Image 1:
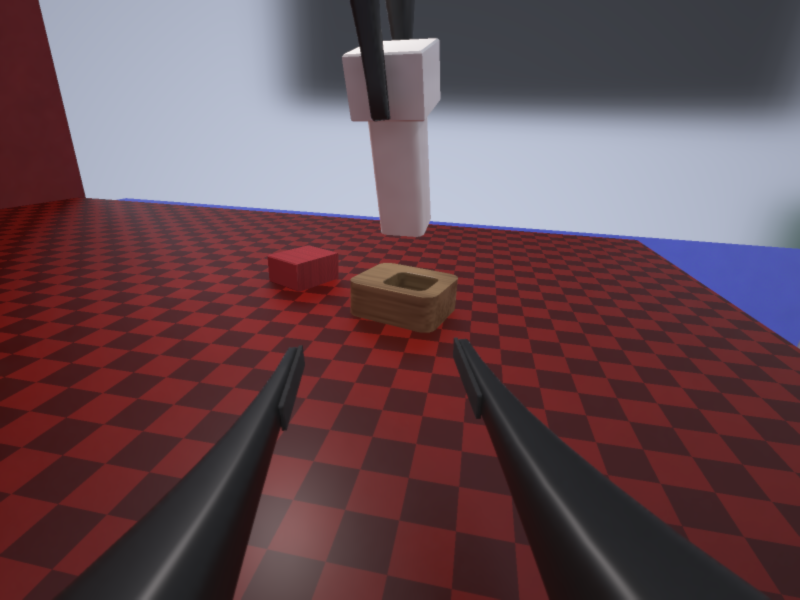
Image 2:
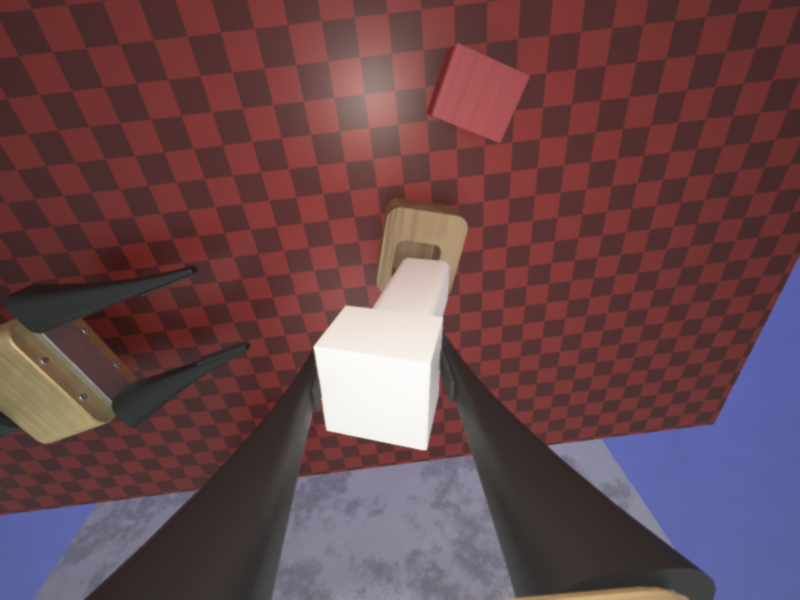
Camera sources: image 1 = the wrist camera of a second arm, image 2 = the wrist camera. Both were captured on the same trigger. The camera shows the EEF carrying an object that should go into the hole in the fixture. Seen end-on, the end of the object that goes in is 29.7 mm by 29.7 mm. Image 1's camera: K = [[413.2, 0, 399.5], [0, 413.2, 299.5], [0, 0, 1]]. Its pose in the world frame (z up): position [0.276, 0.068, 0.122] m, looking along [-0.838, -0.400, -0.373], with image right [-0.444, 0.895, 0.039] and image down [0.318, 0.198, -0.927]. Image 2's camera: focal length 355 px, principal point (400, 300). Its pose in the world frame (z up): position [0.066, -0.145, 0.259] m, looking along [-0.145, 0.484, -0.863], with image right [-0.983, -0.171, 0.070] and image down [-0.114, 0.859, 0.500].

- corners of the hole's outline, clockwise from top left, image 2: (397, 239), (442, 246), (432, 286), (389, 281)
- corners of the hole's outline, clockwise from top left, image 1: (380, 283), (400, 270), (441, 278), (423, 292)
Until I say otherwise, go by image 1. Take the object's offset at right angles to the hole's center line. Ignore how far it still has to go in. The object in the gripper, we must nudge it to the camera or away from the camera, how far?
To the camera, 2 mm.
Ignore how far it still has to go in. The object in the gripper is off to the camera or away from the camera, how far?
Away from the camera, 2 mm.
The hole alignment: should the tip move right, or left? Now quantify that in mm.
right, 5 mm
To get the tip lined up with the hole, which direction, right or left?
right
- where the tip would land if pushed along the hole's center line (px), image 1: (404, 279)
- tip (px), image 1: (406, 224)
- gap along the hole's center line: 39 mm
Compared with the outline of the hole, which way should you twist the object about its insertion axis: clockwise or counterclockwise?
Twist it clockwise.
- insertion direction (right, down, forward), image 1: [-0.04, 0.93, 0.37]
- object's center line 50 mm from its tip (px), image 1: (400, 151)
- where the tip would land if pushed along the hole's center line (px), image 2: (417, 256)
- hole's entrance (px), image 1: (411, 280)
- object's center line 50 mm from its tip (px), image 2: (406, 323)
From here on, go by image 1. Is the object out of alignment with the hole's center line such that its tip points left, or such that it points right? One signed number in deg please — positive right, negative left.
6
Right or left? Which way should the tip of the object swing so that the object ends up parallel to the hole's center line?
left
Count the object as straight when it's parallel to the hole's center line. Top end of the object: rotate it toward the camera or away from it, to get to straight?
Away
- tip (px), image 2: (424, 281)
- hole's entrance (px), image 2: (415, 264)
